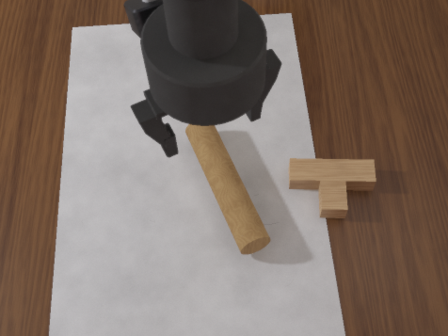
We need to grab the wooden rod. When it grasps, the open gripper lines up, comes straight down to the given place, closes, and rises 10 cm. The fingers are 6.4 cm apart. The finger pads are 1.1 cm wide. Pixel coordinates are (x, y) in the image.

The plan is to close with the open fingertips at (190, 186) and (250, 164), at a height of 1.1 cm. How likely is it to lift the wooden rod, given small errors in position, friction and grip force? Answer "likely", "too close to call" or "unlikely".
likely
